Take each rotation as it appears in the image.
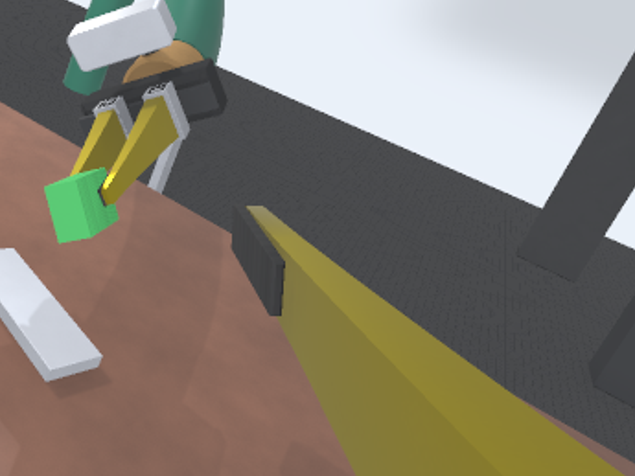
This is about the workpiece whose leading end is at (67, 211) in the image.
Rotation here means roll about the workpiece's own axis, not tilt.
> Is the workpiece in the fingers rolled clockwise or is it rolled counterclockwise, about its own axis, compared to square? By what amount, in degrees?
0 degrees
